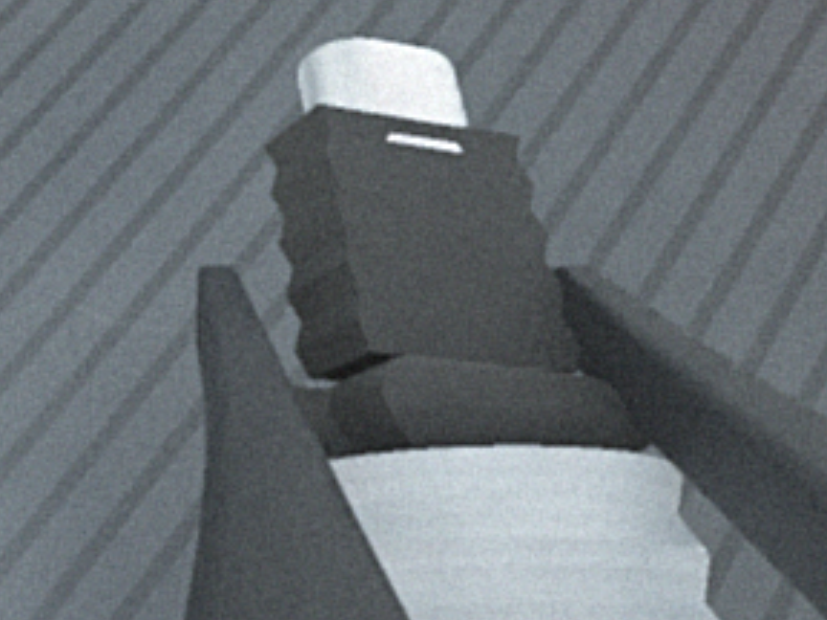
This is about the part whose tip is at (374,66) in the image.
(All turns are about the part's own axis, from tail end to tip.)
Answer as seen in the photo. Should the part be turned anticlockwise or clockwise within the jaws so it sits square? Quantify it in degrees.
Anticlockwise, 18°

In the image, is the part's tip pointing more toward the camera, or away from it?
Away

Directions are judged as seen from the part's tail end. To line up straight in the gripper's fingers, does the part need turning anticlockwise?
Yes

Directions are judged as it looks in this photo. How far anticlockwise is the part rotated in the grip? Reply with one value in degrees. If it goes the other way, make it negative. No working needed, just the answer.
-18

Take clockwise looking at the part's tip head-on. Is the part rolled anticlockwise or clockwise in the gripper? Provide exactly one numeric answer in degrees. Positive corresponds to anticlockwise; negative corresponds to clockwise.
18
